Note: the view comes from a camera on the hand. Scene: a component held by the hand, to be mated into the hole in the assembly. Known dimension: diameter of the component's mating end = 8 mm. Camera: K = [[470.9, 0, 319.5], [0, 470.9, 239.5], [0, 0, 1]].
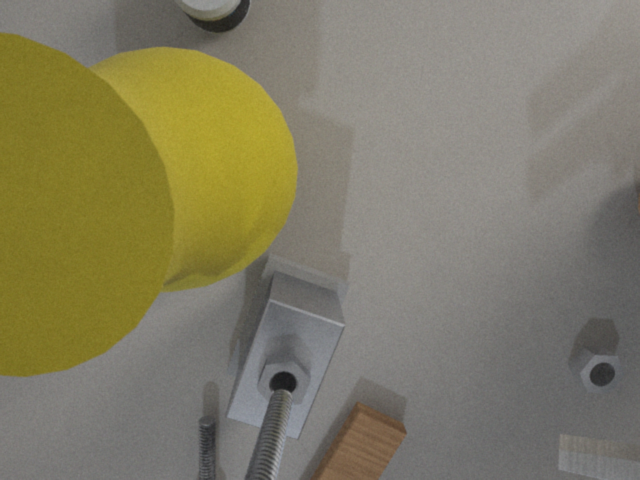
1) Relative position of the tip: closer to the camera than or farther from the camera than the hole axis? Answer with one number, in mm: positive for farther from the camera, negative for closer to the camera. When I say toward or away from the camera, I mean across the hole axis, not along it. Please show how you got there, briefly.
Tip at [282, 399], hole at [283, 384]
Gap along the axis ≈ 15.9 mm
Pushed straight in, it lands at [283, 376]
Its miss has a component of 8.7 px closer to the camera
Scale that way ≈ 2.57 px/mm
Offset = 8.7 / 2.57 = 3.4 mm
Final answer: -3.4
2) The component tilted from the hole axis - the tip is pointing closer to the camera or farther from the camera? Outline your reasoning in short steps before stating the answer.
Tip at [282, 399]
30 mm back along its center line: [264, 464]
If it were straight, that would be at [278, 460]
The difference has a component of 5.8 px farther from the camera
At about 3.37 px/mm, that's 5.8 / 3.37 = 1.7 mm
Its tail end leans asin(1.7 / 30) = 3° that way, so its tip points closer to the camera
Final answer: Closer
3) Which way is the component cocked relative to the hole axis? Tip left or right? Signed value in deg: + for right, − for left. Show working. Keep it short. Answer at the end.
Tip at [282, 399]
30 mm back along its center line: [264, 464]
If it were straight, that would be at [278, 460]
The difference has a component of 13.9 px left
At about 3.81 px/mm, that's 13.9 / 3.81 = 3.6 mm
Its tail end leans asin(3.6 / 30) = 7° that way, so its tip points right
Final answer: 7
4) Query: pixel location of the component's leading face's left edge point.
[270, 398]
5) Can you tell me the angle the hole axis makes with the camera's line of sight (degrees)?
29 degrees
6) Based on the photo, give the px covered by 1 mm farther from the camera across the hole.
2.6
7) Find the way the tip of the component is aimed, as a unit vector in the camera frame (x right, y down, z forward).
[0.08, -0.25, 0.97]
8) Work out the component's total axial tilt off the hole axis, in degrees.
8 degrees
